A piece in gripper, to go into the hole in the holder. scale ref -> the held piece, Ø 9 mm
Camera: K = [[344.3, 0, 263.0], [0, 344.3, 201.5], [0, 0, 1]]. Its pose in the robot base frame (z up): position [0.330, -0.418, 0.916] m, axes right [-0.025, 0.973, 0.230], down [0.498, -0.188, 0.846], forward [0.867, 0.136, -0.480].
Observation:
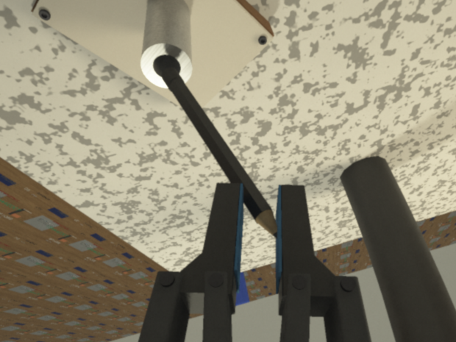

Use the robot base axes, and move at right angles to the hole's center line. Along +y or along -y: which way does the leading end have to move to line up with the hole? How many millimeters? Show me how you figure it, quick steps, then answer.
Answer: Move right ≈ -1.2 mm, along [0.23, 0.97, 0.11]
Move to the far side ≈ 1.1 mm, along [0.97, -0.24, 0.07]
y: -1.2 × 0.97 + 1.1 × -0.24 = -1.4 mm
=> 1.4 mm -y
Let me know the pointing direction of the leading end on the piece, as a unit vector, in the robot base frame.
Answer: [0.07, -0.28, -0.96]
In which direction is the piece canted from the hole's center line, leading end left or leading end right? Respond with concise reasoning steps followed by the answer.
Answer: Leading end at (169, 74)
50 mm back along its center line: (208, 133)
If it were straight, that would be at (167, 140)
The difference has a component of 41.1 px right
At about 2.25 px/mm, that's 41.1 / 2.25 = 18.3 mm
Its back end leans asin(18.3 / 50) = 21° that way, so its leading end points left
=> Left
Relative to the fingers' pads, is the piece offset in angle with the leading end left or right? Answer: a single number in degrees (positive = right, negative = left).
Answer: -31
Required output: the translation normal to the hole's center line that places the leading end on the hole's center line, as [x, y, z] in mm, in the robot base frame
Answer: [0.8, -1.5, -0.1]
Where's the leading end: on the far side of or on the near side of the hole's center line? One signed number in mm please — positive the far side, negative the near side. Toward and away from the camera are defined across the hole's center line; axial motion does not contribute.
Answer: -1.1
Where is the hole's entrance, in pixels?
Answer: (166, 67)
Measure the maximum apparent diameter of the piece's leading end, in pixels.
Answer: 13
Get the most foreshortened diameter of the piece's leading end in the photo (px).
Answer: 12
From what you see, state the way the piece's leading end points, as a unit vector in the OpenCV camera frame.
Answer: [-0.50, -0.72, 0.48]
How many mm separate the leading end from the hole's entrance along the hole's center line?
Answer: 7.9 mm
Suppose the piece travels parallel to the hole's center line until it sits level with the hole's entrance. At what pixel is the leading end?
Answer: (169, 65)
